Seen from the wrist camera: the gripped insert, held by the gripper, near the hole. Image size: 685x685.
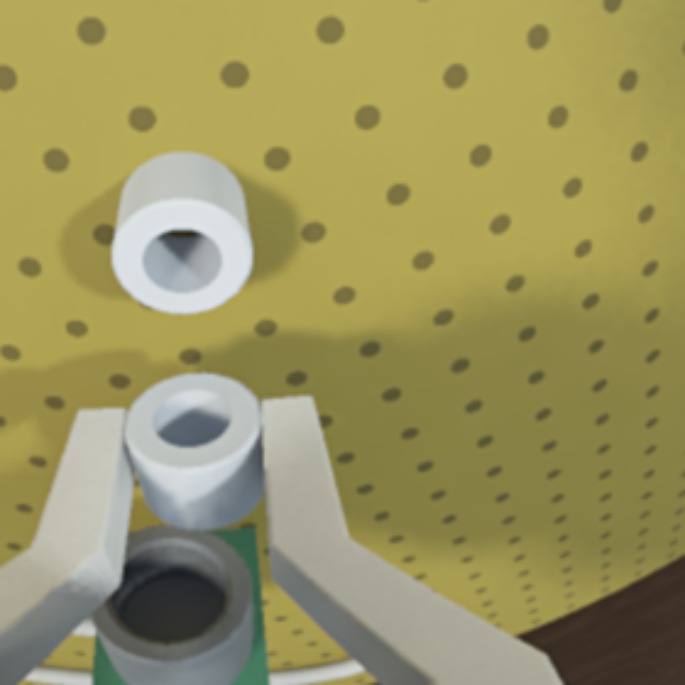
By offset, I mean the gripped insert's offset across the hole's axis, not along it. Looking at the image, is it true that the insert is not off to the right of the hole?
No
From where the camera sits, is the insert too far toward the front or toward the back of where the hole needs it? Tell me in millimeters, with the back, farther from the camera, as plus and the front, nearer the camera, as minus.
+1 mm
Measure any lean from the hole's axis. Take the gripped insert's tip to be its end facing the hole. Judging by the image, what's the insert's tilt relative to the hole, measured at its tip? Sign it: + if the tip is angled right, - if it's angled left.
3°
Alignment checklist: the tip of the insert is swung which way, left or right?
right
